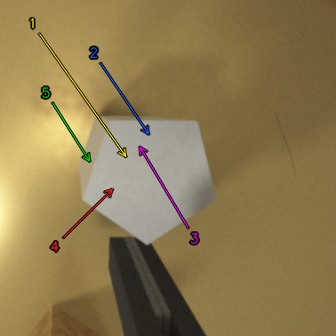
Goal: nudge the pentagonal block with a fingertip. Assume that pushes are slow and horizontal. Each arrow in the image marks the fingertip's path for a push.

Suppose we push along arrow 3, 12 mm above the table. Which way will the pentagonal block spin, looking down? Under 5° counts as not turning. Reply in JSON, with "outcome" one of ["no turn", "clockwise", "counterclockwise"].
{"outcome": "counterclockwise"}
